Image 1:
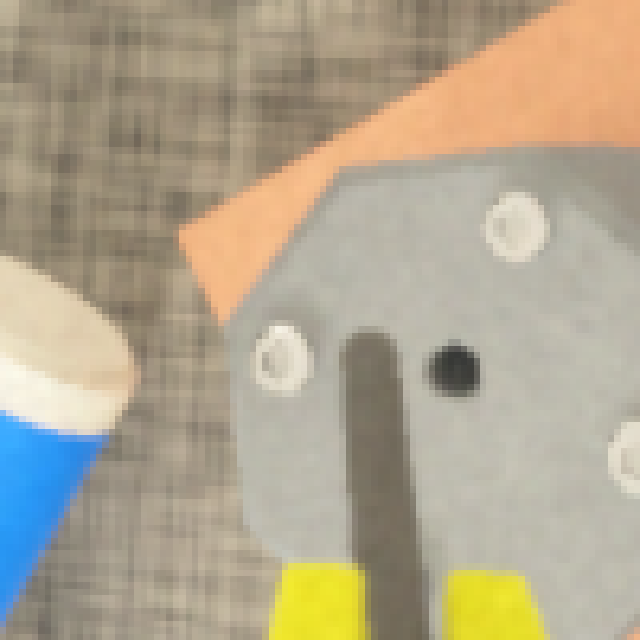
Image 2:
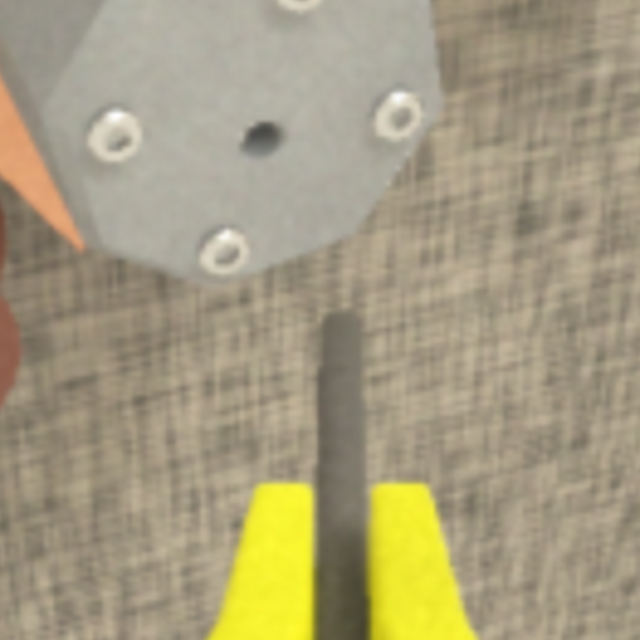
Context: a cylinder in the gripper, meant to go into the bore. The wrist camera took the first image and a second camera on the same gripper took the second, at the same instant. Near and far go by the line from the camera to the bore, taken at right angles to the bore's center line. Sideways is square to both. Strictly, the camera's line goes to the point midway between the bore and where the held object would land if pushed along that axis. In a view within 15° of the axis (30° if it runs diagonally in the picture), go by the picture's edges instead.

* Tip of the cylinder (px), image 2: [341, 328]
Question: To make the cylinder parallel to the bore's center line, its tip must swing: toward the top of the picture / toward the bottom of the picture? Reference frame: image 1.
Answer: Down
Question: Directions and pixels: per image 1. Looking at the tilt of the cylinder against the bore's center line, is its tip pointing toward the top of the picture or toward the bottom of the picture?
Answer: Up
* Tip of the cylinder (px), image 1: [369, 354]
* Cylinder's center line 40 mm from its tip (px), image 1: [389, 595]
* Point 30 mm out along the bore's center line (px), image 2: [361, 298]
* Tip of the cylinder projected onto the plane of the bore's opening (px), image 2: [246, 173]
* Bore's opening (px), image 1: [453, 370]
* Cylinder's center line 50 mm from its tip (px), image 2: [341, 562]
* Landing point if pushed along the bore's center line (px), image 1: [478, 332]
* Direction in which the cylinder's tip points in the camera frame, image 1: [0.04, -0.23, 0.97]
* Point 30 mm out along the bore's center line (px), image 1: [340, 398]
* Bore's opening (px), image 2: [263, 142]
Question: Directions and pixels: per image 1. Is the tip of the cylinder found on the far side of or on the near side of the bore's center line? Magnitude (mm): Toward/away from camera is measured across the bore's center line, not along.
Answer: Near side, 3 mm
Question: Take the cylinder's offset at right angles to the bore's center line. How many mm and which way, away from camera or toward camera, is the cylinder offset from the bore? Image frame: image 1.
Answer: 3 mm toward the camera.
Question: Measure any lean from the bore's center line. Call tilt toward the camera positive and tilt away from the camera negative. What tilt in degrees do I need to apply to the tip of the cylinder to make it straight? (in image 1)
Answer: +16°
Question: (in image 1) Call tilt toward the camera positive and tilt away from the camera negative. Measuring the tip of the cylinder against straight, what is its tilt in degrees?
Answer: -16°
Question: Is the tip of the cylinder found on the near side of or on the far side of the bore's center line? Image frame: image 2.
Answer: Far side
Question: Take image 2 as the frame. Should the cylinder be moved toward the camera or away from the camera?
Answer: toward the camera
